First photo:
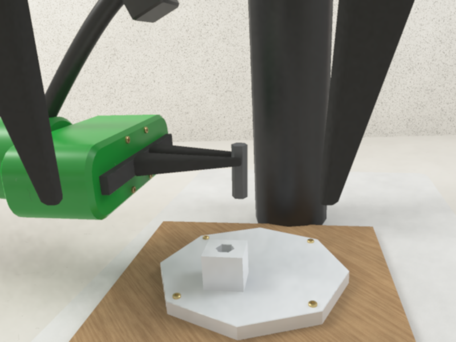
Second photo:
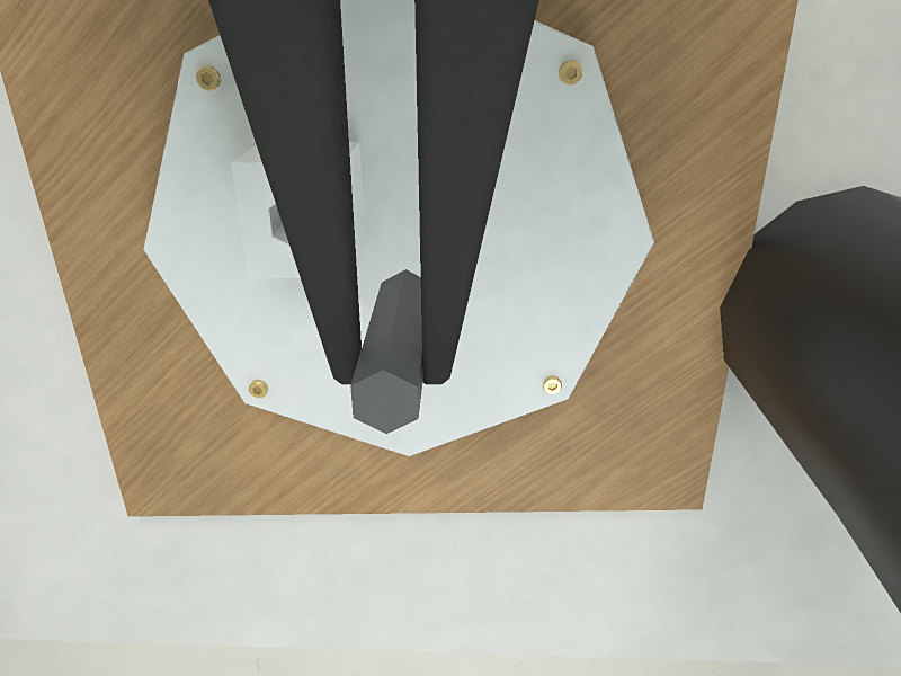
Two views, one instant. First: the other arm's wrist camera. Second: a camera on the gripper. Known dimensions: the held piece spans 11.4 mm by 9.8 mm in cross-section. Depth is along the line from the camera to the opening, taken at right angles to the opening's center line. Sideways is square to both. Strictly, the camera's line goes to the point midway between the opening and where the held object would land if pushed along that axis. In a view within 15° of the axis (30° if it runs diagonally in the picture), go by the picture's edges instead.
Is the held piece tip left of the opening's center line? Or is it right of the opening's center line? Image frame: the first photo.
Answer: Right
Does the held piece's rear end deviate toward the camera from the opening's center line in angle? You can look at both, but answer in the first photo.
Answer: Yes
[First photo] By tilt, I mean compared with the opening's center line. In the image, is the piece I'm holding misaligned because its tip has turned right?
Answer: No
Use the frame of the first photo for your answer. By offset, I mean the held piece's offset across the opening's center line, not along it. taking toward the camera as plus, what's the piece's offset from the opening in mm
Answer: -25 mm
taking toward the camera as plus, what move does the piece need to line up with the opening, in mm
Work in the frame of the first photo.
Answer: +25 mm
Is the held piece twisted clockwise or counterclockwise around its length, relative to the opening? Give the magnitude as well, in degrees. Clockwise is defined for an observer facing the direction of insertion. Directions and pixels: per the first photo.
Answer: Clockwise, 1 degree
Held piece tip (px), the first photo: (239, 196)
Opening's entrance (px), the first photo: (224, 248)
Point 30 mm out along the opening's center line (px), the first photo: (222, 206)
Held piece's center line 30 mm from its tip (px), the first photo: (239, 156)
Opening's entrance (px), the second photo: (295, 222)
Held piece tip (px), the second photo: (406, 295)
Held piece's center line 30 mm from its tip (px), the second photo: (390, 373)
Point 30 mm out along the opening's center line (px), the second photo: (262, 266)
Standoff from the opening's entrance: 28 mm
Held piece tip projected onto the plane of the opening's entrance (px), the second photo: (413, 251)
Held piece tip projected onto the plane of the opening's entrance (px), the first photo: (241, 231)
